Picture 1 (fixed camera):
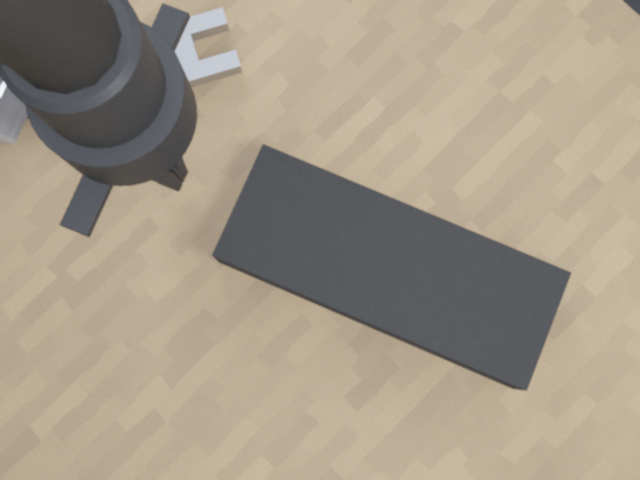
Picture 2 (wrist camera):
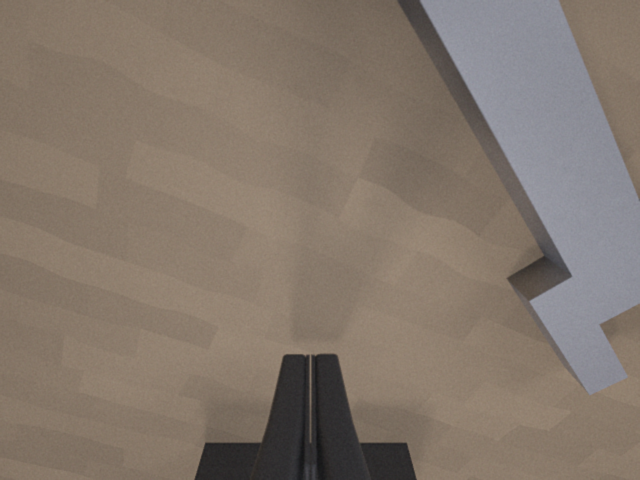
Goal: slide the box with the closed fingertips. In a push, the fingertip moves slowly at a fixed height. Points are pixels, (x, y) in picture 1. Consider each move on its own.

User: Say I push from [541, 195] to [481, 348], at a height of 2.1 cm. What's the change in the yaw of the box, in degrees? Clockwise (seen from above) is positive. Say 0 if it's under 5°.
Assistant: 31

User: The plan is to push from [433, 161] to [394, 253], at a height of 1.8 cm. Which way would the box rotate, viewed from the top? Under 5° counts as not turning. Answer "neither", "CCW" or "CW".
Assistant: neither

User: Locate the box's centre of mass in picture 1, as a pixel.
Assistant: [388, 267]

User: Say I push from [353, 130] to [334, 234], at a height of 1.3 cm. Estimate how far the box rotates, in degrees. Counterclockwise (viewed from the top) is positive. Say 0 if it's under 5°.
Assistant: 18

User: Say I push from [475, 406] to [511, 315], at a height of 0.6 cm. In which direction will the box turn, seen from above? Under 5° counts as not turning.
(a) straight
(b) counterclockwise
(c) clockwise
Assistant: b

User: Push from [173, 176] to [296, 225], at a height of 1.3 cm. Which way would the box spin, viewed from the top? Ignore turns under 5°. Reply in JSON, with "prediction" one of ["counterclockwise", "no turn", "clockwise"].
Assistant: {"prediction": "no turn"}
